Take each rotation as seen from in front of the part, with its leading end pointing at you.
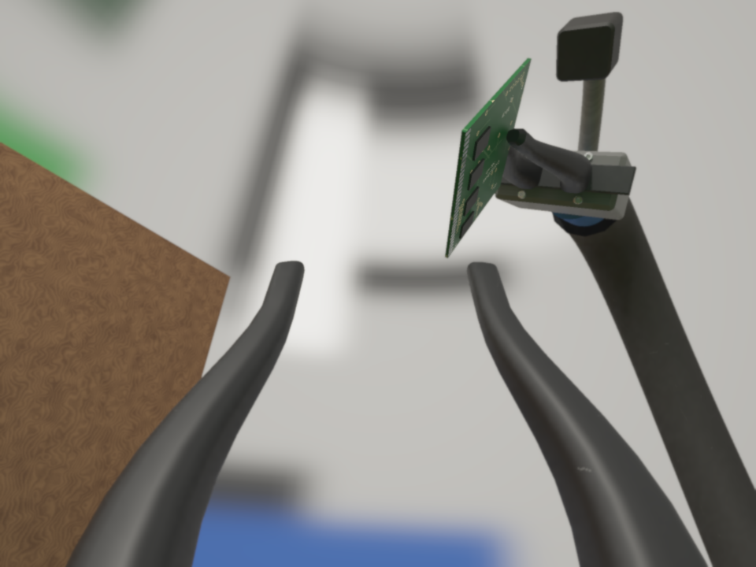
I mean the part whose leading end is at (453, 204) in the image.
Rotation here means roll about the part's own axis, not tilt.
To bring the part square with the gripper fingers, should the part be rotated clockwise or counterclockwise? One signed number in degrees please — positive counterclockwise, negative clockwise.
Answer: 17.2
